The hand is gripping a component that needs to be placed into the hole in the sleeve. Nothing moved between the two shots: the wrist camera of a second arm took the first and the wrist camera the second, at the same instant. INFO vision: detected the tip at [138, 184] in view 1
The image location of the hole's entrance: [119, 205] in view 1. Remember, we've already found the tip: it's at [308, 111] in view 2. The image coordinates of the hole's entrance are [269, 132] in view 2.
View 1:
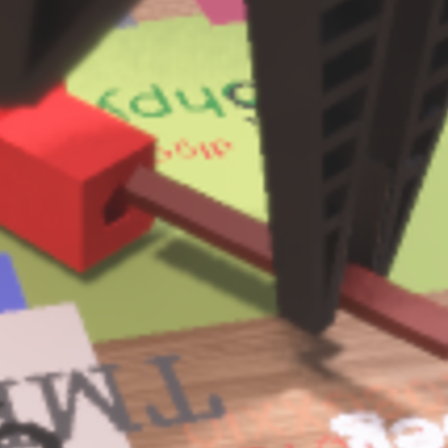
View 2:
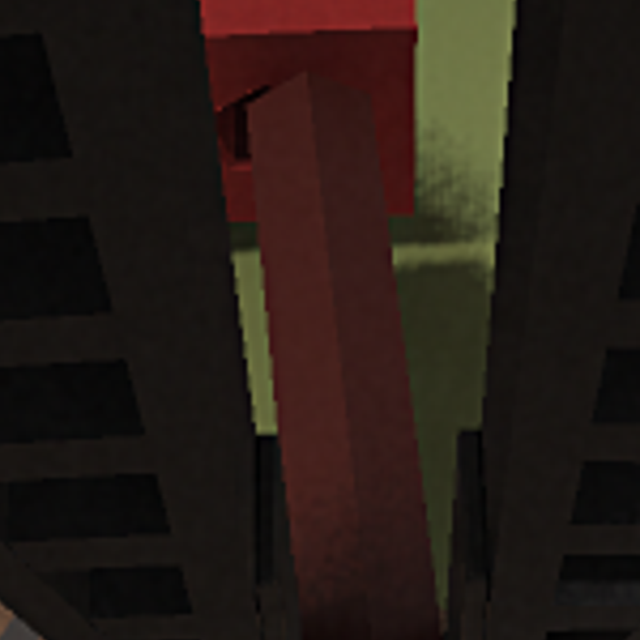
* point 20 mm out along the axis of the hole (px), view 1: [187, 243]
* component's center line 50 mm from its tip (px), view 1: [333, 278]
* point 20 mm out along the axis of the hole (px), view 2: [270, 327]
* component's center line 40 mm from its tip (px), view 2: [359, 550]
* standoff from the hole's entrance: 2.5 mm
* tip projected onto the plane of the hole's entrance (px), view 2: [308, 89]
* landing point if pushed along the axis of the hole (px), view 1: [130, 179]
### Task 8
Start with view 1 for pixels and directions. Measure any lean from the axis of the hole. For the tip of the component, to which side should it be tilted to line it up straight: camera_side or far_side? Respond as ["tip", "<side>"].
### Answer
["tip", "far_side"]
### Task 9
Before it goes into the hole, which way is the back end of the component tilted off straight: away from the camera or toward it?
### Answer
The back end is tilted 3° away from the camera.
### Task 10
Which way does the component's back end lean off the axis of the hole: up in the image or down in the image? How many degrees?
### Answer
up, 2 deg
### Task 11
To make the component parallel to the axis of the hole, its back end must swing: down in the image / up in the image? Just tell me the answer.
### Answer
down
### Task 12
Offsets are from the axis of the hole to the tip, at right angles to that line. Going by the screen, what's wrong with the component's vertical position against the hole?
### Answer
It's high
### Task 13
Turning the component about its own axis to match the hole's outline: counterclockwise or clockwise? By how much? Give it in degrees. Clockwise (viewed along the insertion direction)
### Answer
0 deg
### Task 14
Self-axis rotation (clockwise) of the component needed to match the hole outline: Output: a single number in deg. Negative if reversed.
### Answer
0
